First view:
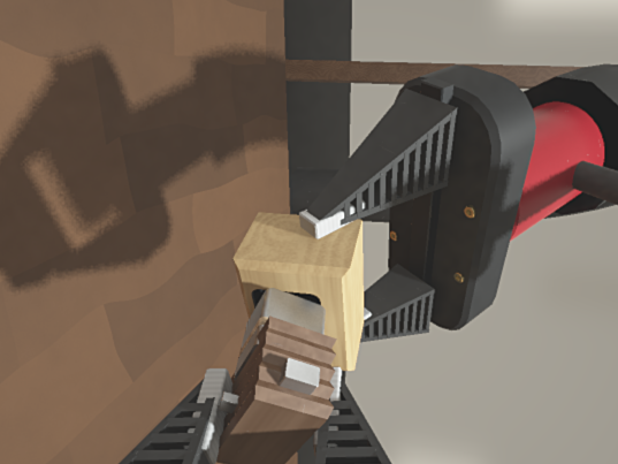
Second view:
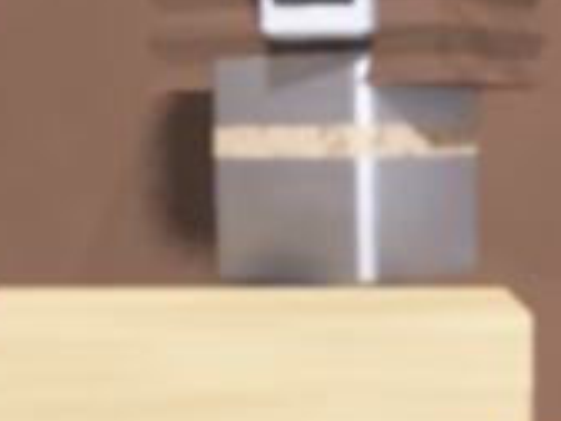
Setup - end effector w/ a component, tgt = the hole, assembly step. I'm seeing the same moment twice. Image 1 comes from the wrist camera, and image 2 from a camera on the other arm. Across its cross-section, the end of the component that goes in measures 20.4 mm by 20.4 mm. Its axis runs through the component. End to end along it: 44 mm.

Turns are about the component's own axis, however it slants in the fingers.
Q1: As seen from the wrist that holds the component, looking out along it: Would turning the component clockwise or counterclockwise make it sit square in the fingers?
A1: Counterclockwise
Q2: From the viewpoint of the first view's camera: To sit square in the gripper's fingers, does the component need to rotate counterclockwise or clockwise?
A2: Counterclockwise
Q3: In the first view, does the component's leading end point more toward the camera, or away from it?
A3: Away
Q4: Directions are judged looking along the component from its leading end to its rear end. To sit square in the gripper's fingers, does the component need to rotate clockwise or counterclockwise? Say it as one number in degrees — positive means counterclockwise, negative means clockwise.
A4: -30
